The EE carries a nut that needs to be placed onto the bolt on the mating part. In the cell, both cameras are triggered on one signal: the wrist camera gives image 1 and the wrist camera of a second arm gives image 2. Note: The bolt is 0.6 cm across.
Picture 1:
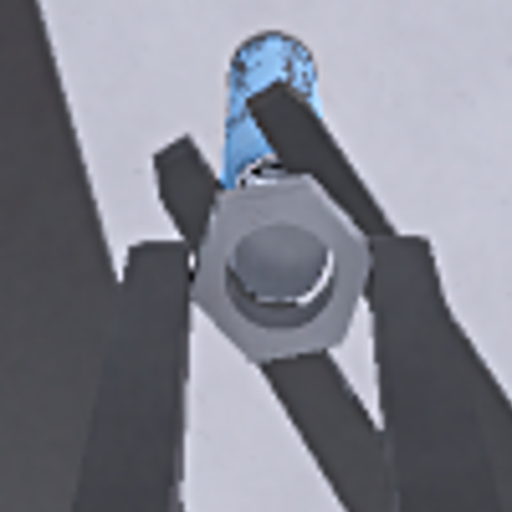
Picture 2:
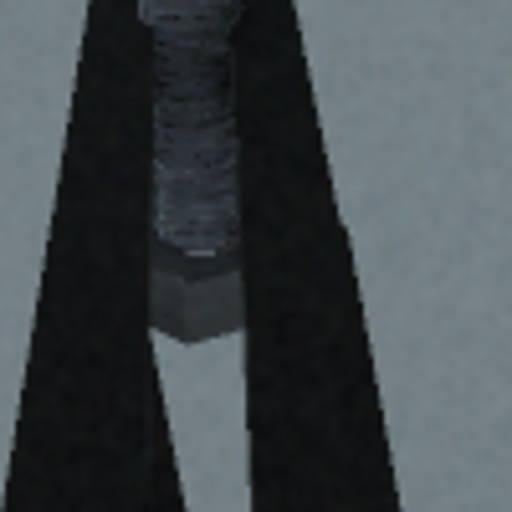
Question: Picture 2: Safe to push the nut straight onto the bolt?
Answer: Yes. It's lined up and straight, so guide it straight on.
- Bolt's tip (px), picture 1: [279, 257]
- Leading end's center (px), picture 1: [279, 257]
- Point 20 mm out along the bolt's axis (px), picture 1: [281, 342]
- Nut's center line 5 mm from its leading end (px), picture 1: [280, 277]
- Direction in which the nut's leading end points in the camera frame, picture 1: [0.01, -0.13, 0.99]
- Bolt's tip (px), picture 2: [200, 220]
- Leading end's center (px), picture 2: [199, 222]
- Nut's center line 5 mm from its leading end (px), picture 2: [202, 284]
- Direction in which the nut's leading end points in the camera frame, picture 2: [-0.06, -0.89, -0.45]
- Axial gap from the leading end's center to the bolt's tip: 0 mm
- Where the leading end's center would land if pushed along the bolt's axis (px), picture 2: [199, 220]
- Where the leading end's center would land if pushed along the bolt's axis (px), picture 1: [279, 257]
